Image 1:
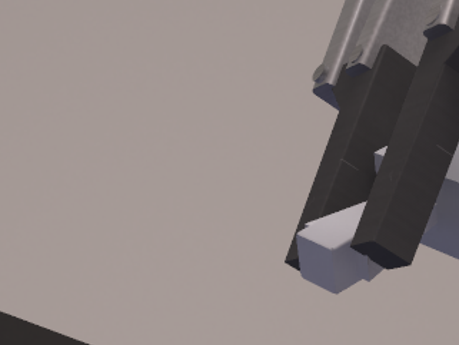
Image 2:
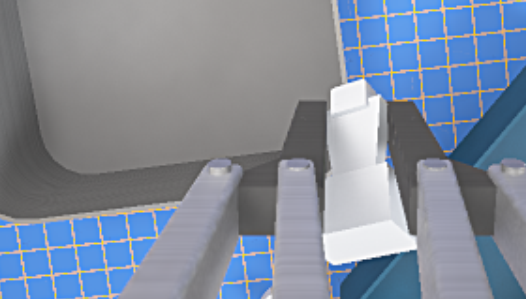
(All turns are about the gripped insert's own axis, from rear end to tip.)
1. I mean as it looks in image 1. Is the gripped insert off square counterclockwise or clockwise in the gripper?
clockwise
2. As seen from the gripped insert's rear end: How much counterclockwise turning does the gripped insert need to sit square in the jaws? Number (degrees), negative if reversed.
-29
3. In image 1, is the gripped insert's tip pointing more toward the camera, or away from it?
toward
